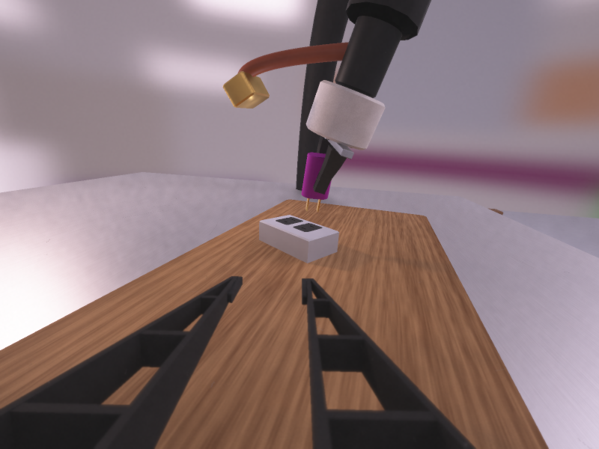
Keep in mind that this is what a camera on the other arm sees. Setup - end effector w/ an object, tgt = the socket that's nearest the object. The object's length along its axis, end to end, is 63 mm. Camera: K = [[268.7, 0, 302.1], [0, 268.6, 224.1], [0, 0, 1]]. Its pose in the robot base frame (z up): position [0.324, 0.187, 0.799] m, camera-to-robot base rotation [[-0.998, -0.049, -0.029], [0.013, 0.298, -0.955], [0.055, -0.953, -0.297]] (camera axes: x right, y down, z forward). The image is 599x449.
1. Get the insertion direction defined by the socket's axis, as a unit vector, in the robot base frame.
[0.00, 0.00, -1.00]
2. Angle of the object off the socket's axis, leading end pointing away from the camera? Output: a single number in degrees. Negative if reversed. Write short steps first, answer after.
If it were straight, the object would be seen about 76° from end-on
It's seen about 65° from end-on
Its top leans 76 - 65 = 11° closer to the camera, so its leading end points farther from the camera
Answer: 11
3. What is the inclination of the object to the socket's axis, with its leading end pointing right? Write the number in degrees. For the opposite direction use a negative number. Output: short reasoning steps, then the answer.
Leading end at (311, 210)
50 mm back along its center line: (319, 167)
If it were straight, that would be at (314, 165)
The difference has a component of 4.8 px right
At about 0.95 px/mm, that's 4.8 / 0.95 = 5.1 mm
Its top leans asin(5.1 / 50) = 6° that way, so its leading end points left
Answer: -6
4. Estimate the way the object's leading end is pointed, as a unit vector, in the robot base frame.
[0.09, -0.19, -0.98]
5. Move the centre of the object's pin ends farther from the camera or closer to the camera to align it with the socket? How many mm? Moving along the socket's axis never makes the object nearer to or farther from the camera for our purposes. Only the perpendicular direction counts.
Hard to tell from this view: somewhere between 16.0 mm closer and 0.0 mm. A closer look or another angle would help.
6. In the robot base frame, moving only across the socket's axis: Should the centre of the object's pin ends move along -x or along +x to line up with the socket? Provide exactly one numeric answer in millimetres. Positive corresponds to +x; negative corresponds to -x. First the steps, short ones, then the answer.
Move right ≈ -3.4 mm, along [-1.00, 0.06, 0.00]
Move farther from the camera ≈ -3.5 mm, along [-0.06, -1.00, 0.00]
x: -3.4 × -1.0 + -3.5 × -0.06 = 3.6 mm
Answer: 3.6
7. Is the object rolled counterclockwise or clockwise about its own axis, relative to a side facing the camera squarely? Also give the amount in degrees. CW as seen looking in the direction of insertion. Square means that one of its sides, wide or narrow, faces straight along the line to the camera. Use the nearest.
Can't tell exactly from this view: probably between 1° counterclockwise and 38° counterclockwise. I'd look again from closer, or from another side.
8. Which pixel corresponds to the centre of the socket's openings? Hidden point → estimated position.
(307, 227)
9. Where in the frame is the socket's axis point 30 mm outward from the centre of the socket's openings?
(309, 201)
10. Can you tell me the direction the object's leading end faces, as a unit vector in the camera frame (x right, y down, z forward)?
[-0.15, 0.87, 0.47]
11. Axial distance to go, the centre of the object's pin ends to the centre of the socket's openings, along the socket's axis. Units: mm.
19.1 mm
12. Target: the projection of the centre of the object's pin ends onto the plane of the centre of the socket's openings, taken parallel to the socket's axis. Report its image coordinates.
(310, 226)
